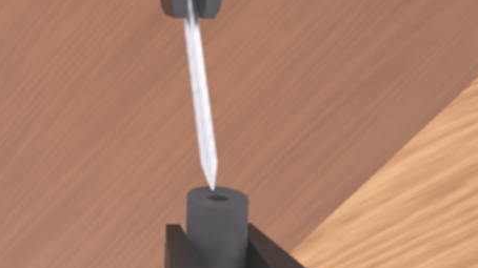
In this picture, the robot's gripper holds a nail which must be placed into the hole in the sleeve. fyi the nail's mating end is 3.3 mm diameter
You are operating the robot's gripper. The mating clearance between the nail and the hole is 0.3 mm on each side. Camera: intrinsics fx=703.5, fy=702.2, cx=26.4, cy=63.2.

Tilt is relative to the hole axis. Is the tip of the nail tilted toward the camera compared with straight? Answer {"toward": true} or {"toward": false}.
{"toward": true}
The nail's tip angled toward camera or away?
toward
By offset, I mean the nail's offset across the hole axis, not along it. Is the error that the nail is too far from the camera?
Yes
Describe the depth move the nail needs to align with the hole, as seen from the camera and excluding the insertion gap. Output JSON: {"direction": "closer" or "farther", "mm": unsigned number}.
{"direction": "closer", "mm": 3}
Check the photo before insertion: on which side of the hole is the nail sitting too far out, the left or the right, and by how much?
The left, 1 mm
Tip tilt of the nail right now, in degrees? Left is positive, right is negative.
-9°
